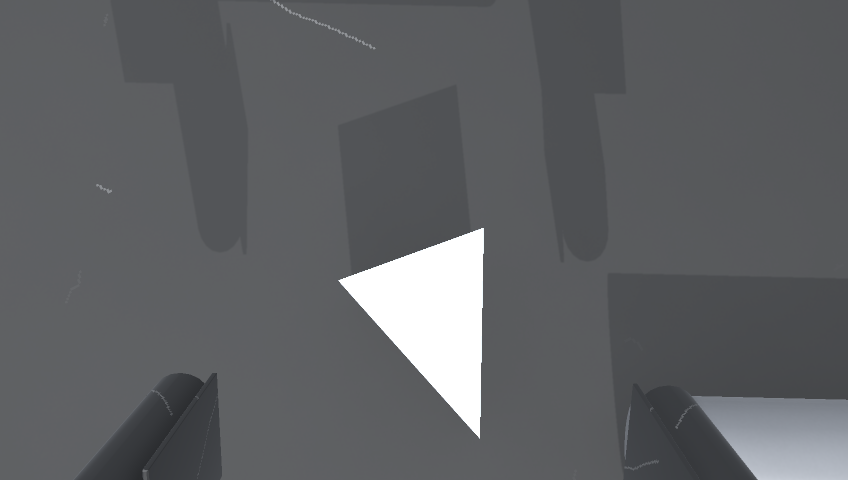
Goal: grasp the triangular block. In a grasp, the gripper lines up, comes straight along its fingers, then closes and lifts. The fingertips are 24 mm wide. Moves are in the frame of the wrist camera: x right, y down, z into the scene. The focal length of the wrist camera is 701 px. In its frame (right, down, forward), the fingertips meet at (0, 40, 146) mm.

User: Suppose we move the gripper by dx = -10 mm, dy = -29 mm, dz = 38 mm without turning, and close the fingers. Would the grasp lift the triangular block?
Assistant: Yes.

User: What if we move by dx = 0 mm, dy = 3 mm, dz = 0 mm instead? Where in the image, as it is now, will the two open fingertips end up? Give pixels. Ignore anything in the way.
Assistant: (219, 440) and (627, 451)
